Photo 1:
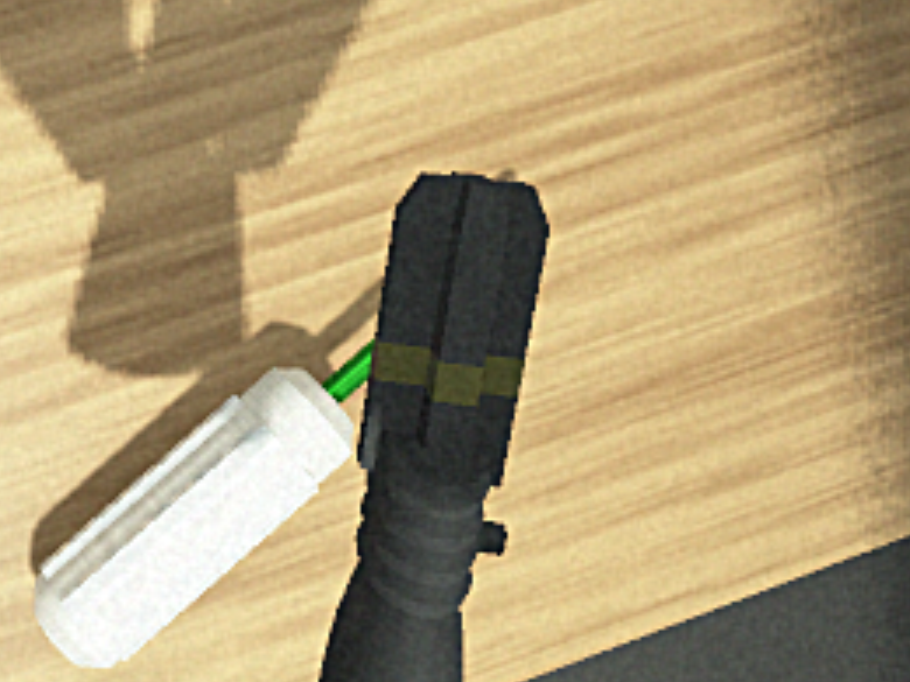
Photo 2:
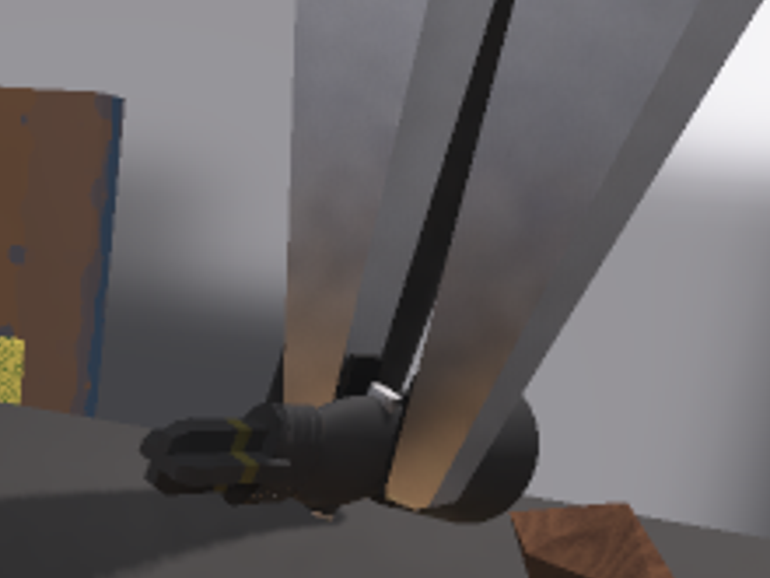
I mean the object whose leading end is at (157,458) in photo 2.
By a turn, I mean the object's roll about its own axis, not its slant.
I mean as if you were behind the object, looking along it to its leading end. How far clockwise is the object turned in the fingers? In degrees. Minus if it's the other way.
-11.3
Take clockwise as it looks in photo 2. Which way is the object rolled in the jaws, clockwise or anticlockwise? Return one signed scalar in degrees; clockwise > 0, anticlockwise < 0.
11.3
